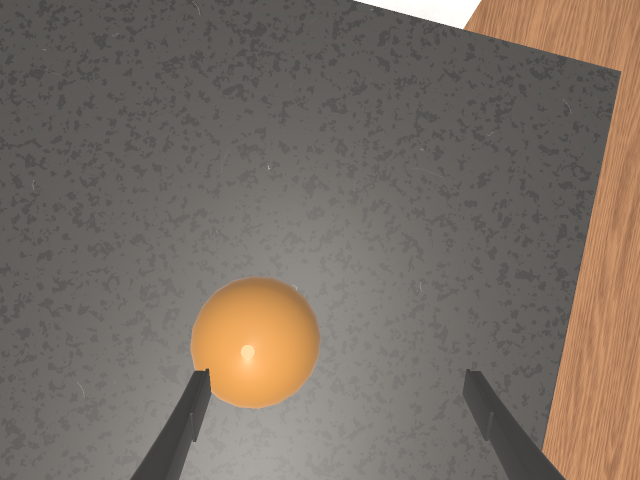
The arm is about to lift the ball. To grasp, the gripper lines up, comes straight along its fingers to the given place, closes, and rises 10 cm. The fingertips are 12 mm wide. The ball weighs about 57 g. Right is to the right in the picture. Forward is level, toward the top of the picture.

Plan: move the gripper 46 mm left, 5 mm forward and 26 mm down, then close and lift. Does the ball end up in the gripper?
Yes

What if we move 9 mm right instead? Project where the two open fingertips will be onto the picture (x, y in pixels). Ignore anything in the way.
(233, 381) and (486, 381)
